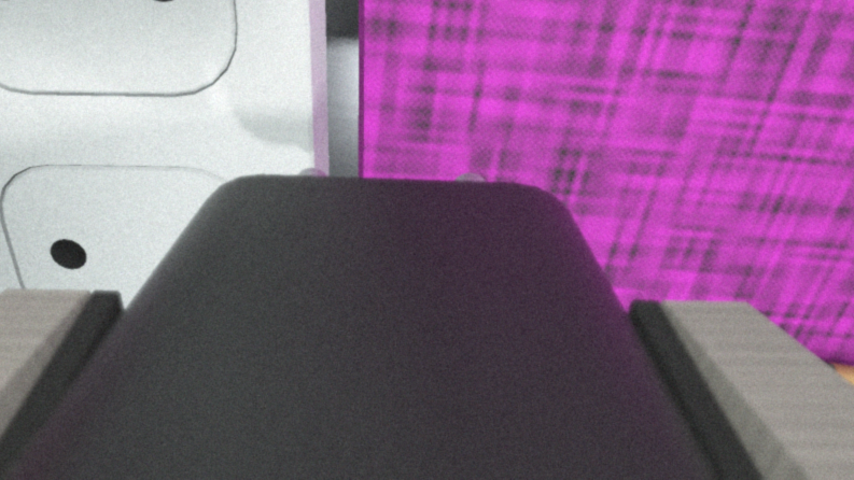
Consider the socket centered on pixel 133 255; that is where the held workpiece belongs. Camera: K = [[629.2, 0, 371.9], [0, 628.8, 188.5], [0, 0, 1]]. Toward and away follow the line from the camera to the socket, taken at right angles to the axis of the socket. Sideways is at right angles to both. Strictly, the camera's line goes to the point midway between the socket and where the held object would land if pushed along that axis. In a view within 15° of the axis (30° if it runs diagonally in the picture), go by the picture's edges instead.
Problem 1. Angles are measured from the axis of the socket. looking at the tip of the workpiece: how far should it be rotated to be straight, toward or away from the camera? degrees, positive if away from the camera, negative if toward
-3°
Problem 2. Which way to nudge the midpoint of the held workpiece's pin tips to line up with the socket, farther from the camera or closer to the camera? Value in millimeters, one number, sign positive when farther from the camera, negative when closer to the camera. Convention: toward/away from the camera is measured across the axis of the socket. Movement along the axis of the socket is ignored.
+28.5
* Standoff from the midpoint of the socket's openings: 7.9 mm
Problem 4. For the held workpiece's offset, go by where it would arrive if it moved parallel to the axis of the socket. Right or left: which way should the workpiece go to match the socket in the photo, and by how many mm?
Left, 28.5 mm
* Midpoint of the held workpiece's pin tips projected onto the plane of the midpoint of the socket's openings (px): (389, 158)
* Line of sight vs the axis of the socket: 39°
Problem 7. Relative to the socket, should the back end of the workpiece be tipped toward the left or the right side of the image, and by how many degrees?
Toward the right side, 4 degrees
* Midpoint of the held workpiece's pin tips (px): (390, 185)
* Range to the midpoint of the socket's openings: 9.8 cm
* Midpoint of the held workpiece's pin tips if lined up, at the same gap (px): (113, 288)
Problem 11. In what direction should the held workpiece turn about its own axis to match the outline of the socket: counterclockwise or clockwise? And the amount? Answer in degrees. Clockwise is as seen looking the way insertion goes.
0°
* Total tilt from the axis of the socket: 5°
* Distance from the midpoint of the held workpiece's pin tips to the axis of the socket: 40.2 mm
